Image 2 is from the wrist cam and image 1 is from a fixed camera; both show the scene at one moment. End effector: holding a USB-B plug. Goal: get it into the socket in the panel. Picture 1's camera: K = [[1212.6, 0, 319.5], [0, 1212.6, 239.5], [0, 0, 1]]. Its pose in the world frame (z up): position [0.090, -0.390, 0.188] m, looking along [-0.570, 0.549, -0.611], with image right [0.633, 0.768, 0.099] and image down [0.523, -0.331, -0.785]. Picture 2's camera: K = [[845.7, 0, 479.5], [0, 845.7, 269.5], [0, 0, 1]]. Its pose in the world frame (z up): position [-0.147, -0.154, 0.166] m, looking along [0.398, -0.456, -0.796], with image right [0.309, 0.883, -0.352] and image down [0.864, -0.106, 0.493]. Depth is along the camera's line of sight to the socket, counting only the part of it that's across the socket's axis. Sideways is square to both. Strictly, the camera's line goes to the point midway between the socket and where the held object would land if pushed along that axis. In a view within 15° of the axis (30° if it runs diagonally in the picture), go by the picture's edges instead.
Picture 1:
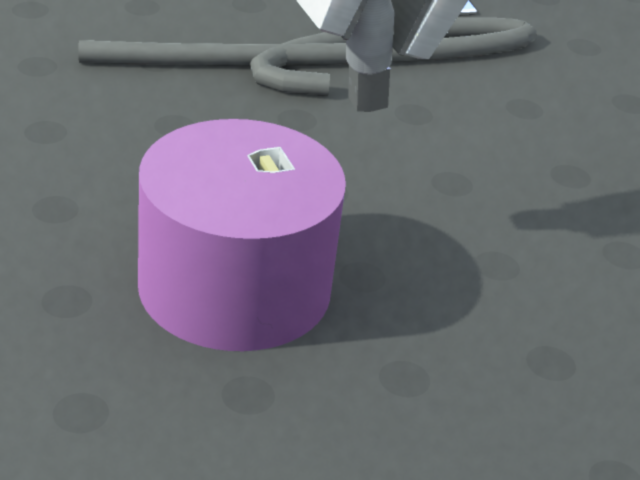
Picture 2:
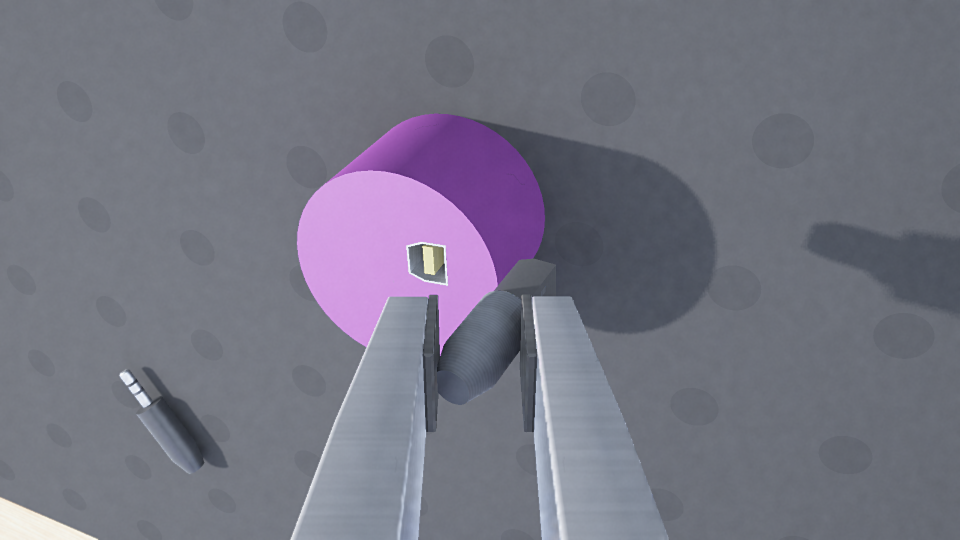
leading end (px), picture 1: [367, 101]
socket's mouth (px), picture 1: [269, 160]
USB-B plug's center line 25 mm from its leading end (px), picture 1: [370, 13]
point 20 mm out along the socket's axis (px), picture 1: [276, 84]
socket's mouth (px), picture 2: [427, 262]
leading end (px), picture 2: [538, 276]
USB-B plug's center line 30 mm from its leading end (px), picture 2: [456, 381]
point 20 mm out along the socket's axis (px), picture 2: [383, 315]
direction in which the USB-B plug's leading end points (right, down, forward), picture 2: [0.48, -0.54, 0.69]
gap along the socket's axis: 8.3 mm
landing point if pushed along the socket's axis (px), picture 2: [551, 254]
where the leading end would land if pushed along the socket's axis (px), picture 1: [362, 131]
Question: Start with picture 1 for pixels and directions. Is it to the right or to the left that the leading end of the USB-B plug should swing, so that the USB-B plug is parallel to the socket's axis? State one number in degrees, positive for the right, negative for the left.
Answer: -5
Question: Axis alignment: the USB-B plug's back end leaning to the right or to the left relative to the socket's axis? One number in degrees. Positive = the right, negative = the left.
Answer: -5
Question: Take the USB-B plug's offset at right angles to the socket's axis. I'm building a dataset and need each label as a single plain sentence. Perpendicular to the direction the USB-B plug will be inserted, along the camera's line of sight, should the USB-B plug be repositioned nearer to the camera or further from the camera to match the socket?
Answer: It should be repositioned nearer to the camera.
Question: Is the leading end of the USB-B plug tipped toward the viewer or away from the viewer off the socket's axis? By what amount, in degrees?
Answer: away, 8 degrees
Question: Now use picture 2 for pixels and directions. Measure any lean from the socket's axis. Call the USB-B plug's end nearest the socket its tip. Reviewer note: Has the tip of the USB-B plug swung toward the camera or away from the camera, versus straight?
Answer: The tip has swung 9° toward the camera.
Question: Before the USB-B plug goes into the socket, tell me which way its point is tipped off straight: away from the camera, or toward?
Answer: Toward
